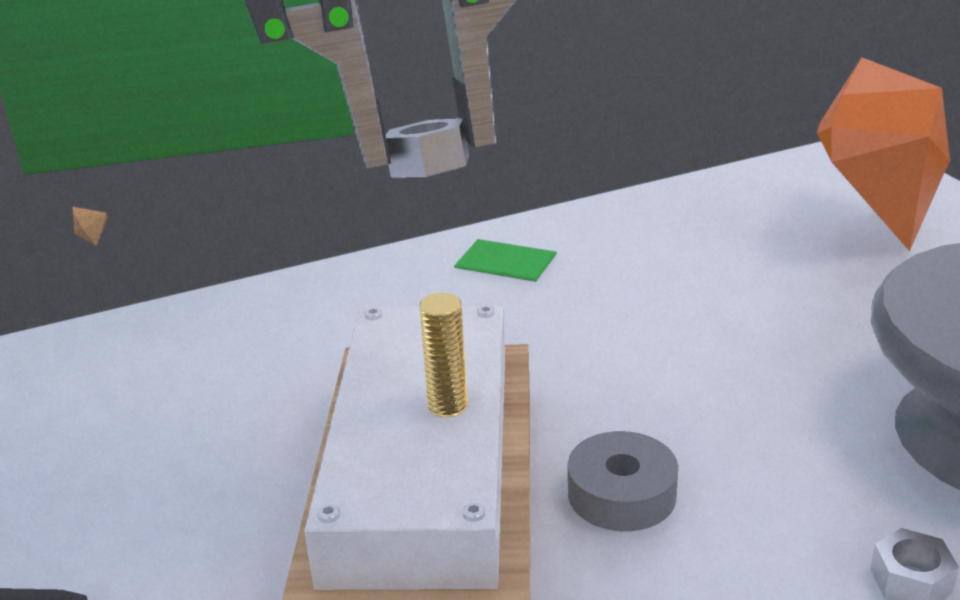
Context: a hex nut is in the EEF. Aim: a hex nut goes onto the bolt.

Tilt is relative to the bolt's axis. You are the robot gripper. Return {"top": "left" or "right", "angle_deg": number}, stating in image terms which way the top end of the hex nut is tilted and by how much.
{"top": "left", "angle_deg": 6}
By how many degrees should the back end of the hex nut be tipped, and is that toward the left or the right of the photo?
6°, toward the right.
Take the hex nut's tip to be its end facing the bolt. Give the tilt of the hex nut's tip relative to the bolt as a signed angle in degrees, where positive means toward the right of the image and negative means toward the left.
+6°
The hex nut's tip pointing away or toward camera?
toward
